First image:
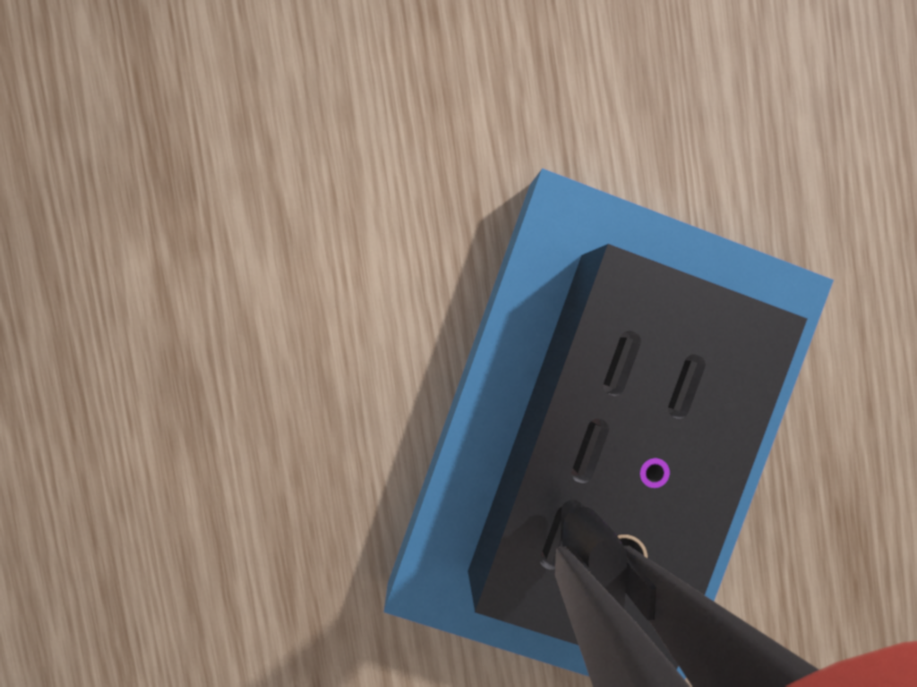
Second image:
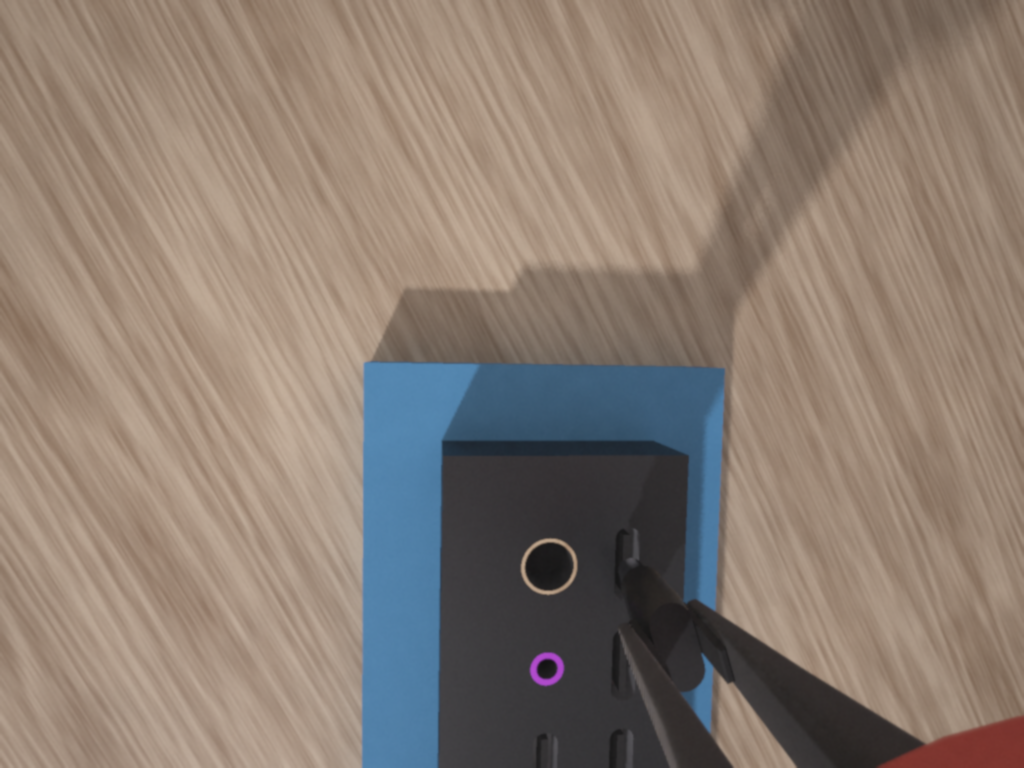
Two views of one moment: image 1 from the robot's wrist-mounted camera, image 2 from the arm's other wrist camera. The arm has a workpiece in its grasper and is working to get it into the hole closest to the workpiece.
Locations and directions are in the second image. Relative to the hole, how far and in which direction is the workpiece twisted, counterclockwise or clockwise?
It's twisted 18° counterclockwise.
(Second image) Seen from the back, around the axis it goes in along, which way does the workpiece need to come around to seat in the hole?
Clockwise
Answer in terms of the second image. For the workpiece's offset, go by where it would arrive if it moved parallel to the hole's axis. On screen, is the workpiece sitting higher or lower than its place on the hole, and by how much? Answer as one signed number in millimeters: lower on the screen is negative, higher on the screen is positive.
-5.6 mm
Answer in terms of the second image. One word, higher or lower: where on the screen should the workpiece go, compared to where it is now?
higher
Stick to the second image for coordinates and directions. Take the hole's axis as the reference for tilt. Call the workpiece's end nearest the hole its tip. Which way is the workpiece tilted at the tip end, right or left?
Right
